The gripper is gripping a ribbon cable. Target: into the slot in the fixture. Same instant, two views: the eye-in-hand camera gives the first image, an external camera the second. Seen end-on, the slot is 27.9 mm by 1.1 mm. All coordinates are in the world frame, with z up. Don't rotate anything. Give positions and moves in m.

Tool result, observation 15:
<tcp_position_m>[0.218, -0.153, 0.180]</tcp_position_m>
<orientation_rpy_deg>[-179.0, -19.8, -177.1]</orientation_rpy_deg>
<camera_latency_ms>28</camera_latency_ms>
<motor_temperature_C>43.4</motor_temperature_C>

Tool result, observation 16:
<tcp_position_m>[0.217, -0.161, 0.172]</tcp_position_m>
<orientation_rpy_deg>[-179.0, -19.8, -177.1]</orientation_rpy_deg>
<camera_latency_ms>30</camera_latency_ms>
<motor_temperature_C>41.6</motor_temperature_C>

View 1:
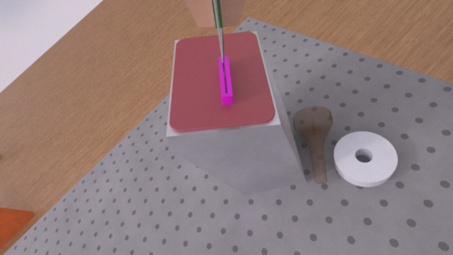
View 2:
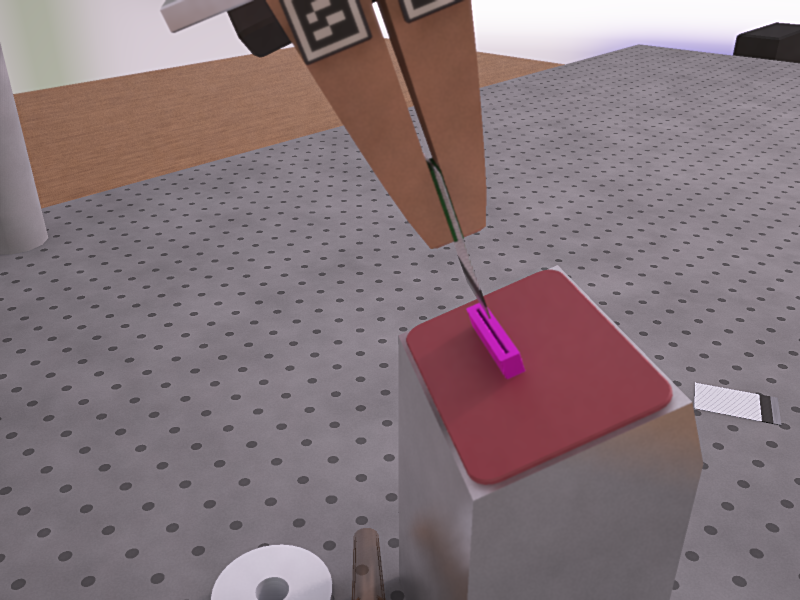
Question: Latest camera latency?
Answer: 30 ms
